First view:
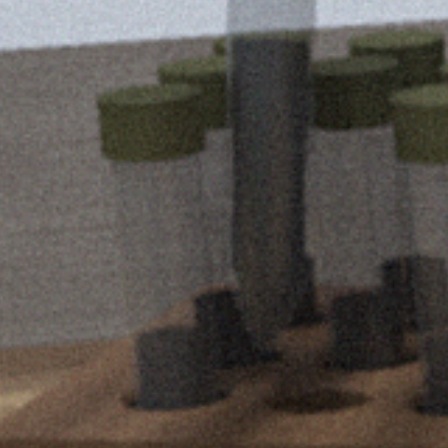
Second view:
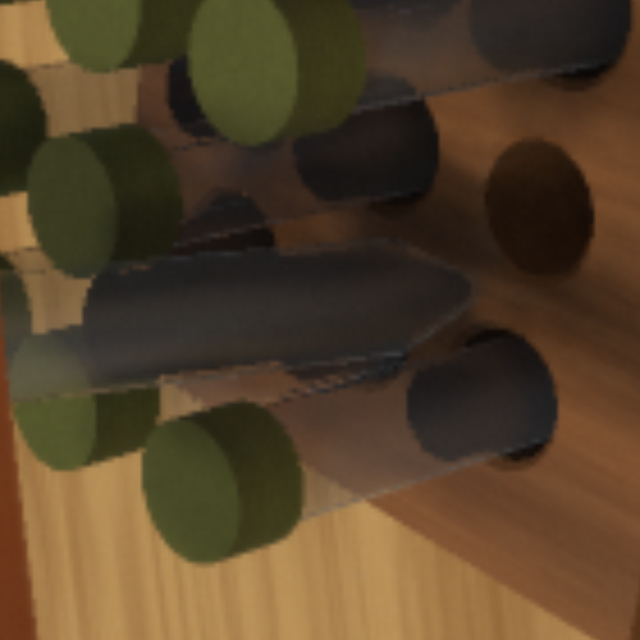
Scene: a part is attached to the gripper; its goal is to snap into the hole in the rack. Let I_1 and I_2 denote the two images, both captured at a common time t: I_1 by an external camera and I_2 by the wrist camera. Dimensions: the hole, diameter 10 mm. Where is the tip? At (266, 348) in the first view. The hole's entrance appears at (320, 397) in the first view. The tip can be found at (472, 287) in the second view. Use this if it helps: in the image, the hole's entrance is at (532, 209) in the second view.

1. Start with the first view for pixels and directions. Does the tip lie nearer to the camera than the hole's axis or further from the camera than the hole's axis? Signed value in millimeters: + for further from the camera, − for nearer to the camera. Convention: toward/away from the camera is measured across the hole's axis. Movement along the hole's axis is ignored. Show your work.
The first view: tip at (266, 348), hole at (320, 397)
The second view: tip at (472, 287), hole at (532, 209)
Let g be the gap along the axis, d the offset away from the first view's camera, and s the offset to the right in the first view
s ≈ -4.7 mm
In the first view it looks 5.3 mm out along the axis: 0.96 g + 0.27 d = 5.3
In the second view it looks 5.3 mm out along the axis: 0.67 g + 0.73 d - 0.11 s = 5.3
Solving: g = 5.0 mm, d = 2.0 mm
=> +2.0

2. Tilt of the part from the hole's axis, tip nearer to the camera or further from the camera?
Nearer

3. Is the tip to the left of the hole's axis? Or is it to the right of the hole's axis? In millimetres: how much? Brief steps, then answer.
Tip at (266, 348), hole at (320, 397)
Gap along the axis ≈ 4.9 mm
Pushed straight in, it lands at (270, 396)
Its miss has a component of 49.2 px to the left
Scale that way ≈ 10.39 px/mm
Offset = 49.2 / 10.39 = 4.7 mm
=> Left, 4.7 mm
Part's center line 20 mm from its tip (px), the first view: (269, 143)
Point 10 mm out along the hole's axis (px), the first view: (312, 299)
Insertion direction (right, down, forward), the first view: [0.03, 0.96, 0.26]
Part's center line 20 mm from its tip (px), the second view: (239, 313)
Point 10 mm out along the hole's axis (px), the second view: (435, 233)
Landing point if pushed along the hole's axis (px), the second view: (519, 275)

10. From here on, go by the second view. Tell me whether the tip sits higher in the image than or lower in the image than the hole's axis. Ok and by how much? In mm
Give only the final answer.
Lower, 4.3 mm

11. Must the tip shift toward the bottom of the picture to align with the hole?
No
